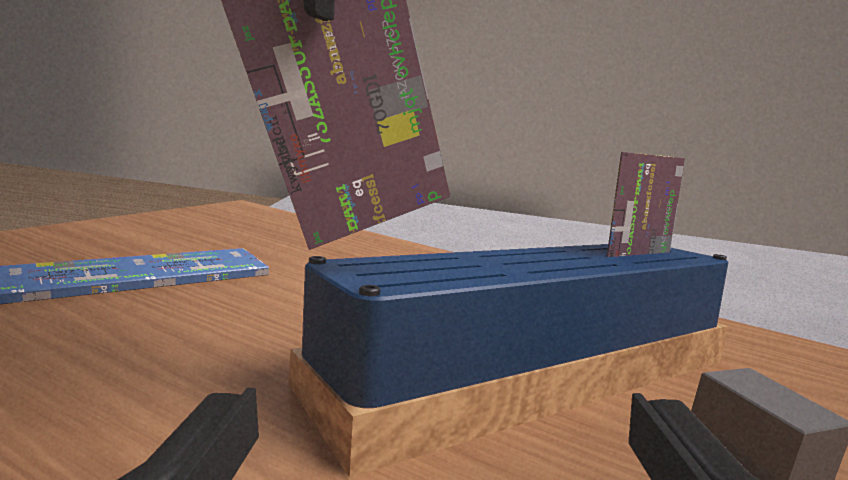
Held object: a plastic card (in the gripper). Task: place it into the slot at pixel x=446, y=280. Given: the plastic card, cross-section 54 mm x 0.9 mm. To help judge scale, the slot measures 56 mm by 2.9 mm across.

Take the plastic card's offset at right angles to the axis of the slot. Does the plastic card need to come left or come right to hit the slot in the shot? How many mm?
Right, 24 mm
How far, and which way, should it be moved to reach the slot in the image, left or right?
24 mm right
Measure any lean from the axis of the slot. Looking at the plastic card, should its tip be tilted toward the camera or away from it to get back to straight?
toward
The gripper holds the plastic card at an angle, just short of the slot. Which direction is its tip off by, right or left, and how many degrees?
Right, 17 degrees
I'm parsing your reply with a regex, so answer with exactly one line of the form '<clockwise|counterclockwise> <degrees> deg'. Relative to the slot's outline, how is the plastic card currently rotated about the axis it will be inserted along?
clockwise 9 deg
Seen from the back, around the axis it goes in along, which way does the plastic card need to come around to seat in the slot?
Counterclockwise
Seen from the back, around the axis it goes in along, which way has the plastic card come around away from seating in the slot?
Clockwise
